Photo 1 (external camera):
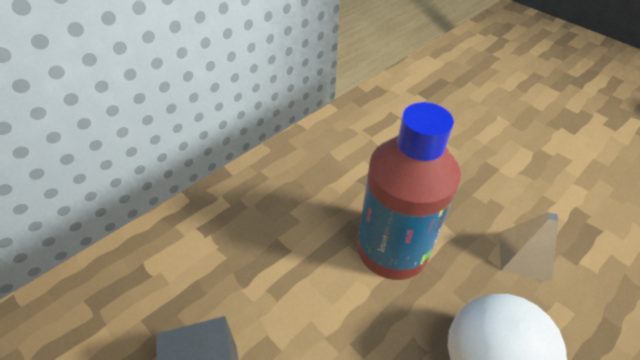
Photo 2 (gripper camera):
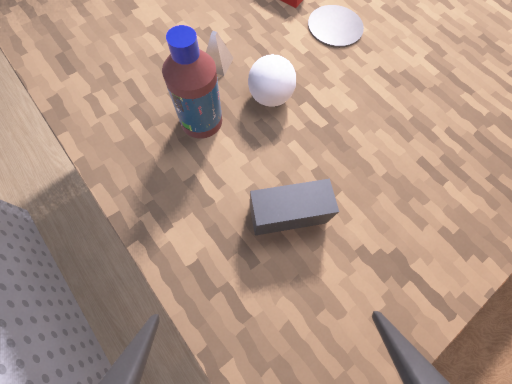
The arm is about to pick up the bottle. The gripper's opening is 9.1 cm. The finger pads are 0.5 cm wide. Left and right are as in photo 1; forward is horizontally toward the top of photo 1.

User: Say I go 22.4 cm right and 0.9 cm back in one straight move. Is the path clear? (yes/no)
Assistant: yes
